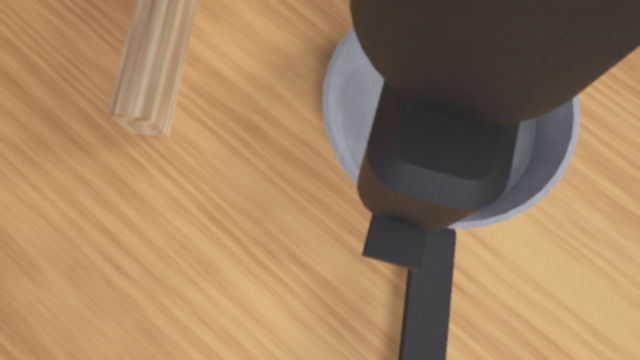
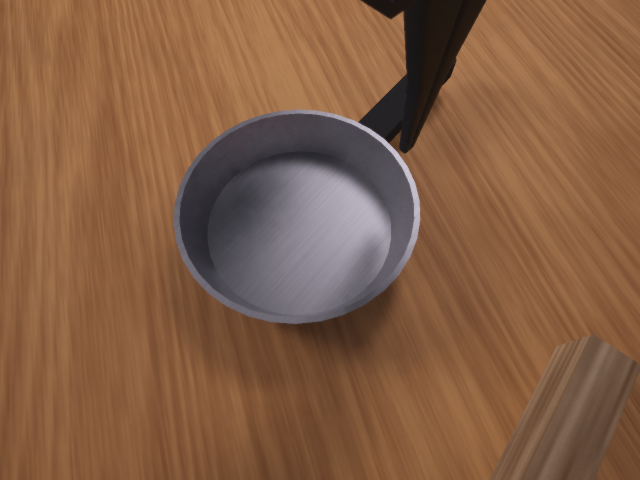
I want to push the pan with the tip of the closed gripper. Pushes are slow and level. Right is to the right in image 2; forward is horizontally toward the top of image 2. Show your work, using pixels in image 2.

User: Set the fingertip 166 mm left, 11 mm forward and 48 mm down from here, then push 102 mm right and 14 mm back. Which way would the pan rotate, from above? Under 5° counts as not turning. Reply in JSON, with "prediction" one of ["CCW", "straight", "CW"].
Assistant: Center of mass: [307, 211]
Path: [154, 180] to [299, 196]
Looking along the push, its line passes 14 mm left of the center of mass.
Pushing on the left turns it clockwise.
Answer: {"prediction": "CW"}
